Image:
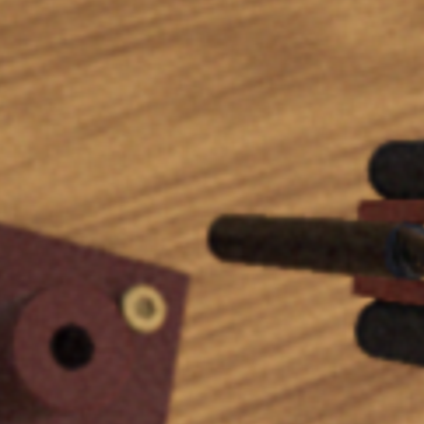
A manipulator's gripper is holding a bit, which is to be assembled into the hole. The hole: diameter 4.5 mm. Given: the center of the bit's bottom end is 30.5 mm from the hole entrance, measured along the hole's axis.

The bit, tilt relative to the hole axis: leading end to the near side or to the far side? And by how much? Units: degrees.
5° to the far side

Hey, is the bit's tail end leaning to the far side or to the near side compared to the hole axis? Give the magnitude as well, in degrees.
5° to the near side

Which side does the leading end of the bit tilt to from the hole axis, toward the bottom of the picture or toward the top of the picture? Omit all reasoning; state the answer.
Up

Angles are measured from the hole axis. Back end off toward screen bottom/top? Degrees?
Toward screen bottom, 11°

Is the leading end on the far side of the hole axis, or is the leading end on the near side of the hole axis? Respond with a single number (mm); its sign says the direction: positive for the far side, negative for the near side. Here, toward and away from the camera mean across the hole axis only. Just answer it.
2

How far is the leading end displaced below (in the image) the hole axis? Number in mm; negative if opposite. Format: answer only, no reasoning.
-4

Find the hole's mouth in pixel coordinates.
(72, 347)

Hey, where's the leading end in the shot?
(227, 238)

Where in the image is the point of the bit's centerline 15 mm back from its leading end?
(320, 245)

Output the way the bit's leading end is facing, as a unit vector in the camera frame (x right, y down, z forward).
[-0.29, -0.05, 0.96]

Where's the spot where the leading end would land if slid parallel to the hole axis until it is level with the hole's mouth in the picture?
(77, 294)

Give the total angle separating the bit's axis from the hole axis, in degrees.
12
